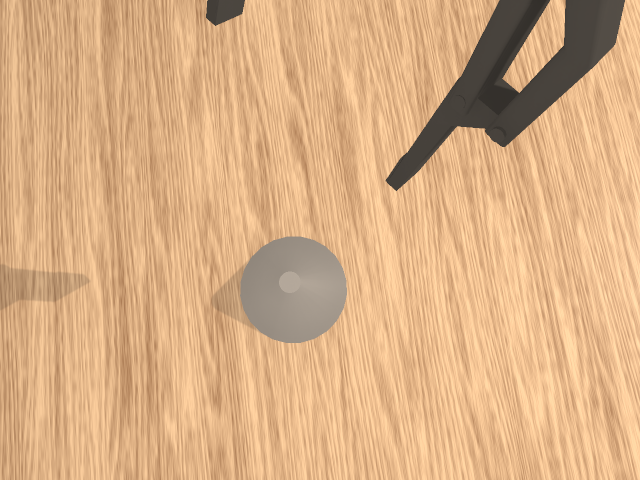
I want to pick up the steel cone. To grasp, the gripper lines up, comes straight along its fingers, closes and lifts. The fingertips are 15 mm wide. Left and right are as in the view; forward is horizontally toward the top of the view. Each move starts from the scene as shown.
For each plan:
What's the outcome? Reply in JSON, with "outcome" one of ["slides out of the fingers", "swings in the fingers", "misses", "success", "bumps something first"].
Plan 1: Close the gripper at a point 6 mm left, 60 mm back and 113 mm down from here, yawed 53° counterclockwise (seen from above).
{"outcome": "slides out of the fingers"}
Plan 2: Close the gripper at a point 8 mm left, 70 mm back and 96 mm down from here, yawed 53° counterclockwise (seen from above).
{"outcome": "slides out of the fingers"}
